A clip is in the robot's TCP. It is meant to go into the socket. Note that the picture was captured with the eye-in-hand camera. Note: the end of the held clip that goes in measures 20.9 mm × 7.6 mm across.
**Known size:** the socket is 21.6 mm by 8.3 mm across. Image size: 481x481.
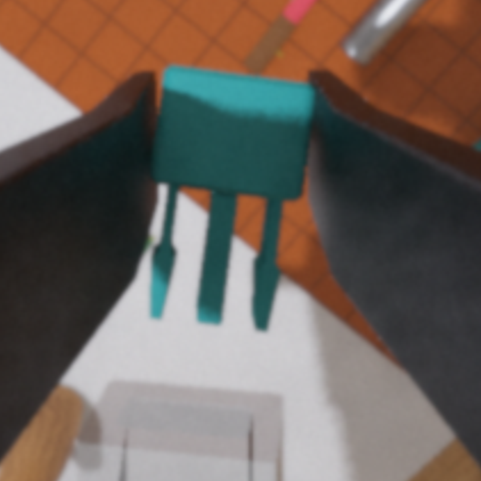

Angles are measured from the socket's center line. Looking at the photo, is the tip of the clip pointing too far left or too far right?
It's pointing too far left.
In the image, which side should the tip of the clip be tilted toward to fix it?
Right
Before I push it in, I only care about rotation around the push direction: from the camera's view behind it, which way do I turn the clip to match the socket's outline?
Clockwise
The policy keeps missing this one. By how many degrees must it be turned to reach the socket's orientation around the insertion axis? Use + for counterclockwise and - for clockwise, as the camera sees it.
-11°
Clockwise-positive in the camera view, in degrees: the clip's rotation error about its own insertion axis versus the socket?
-11°
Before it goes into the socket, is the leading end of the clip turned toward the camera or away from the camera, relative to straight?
toward
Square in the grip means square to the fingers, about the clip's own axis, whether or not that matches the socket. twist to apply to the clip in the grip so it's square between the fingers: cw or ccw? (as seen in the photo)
cw
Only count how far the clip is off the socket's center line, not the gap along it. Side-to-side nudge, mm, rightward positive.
-3.7 mm
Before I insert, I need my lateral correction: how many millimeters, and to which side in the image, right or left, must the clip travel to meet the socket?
3.7 mm, left
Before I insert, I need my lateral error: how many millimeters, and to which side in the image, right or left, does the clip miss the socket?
3.7 mm, right
